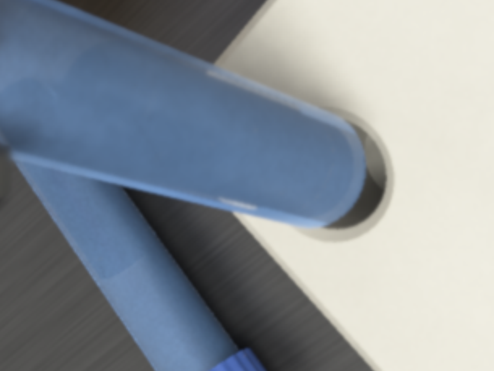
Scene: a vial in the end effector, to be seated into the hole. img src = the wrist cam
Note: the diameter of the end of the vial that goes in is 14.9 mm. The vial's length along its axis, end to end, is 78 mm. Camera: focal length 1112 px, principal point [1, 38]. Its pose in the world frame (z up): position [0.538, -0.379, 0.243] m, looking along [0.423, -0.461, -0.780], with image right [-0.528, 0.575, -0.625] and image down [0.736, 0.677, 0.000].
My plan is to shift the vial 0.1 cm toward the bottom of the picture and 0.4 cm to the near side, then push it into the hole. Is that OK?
No. That move goes the wrong way. Swing the vial's rear end 14° toward the bottom of the picture, pivoting on its tip. Shift the vial 0.1 cm toward the bottom of the picture and 0.4 cm to the far side. Then push it straight in.
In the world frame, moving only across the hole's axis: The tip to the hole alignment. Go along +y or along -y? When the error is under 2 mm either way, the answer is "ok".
ok
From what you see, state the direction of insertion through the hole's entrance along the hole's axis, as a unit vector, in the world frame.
[0.00, 0.00, -1.00]
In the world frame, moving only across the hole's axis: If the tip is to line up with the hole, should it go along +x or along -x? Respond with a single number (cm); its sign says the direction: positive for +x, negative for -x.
0.4
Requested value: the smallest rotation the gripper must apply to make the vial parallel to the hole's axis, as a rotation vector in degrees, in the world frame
[-13, 7, 0]
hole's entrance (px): [326, 174]
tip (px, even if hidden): [312, 169]
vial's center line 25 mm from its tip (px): [204, 134]
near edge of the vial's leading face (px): [362, 157]
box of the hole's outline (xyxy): [274, 118, 382, 230]
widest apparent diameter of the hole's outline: 116 px
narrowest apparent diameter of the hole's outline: 105 px
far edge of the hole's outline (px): [275, 185]
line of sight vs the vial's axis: 28°
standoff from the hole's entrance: 1.3 cm
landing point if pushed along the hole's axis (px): [351, 160]
